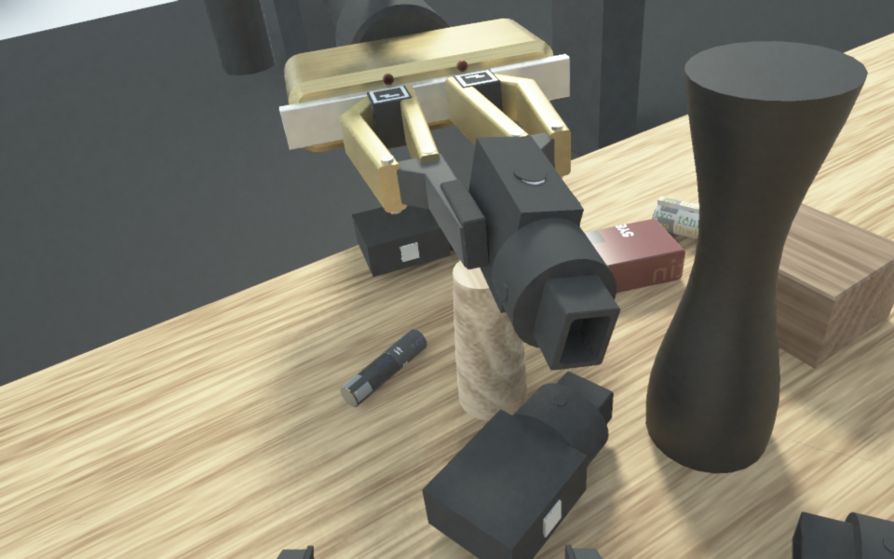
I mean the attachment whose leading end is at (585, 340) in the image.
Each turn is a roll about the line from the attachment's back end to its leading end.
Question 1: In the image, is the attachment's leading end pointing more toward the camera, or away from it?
Toward
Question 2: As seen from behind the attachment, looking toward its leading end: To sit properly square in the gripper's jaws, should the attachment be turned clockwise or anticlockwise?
Clockwise
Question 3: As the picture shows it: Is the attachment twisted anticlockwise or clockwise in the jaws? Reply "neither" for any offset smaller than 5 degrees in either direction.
Clockwise
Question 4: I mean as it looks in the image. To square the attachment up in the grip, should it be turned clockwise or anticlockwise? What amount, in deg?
Anticlockwise, 11 degrees
